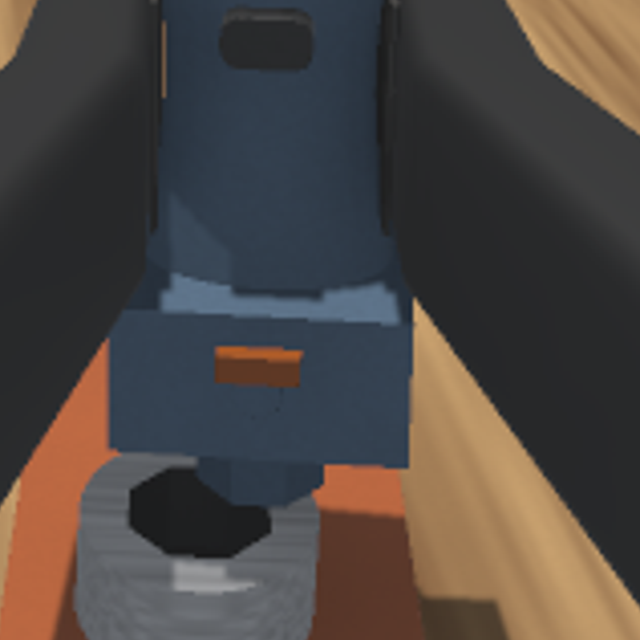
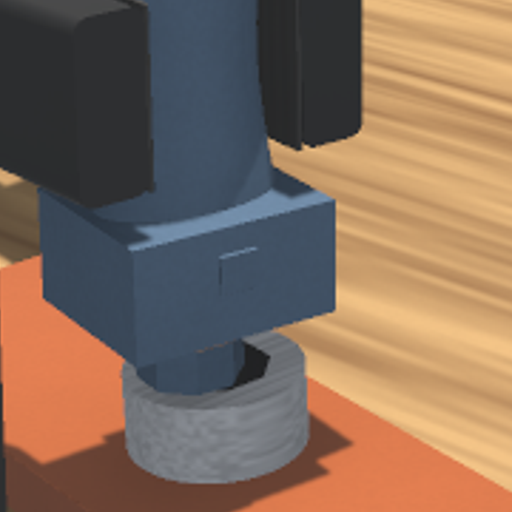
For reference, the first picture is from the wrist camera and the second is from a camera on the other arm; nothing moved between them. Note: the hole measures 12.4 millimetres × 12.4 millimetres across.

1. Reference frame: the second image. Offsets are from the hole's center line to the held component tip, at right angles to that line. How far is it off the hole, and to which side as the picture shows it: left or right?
2.7 mm to the left
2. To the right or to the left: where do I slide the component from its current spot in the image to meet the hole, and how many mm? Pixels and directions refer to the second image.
To the right, 2.7 mm
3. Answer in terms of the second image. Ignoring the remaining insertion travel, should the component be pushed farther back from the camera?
Yes.
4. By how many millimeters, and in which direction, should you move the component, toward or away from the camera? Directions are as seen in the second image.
5.8 mm away from the camera
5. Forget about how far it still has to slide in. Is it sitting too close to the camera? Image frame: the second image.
Yes
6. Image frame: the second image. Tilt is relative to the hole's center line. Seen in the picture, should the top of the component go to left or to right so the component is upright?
left
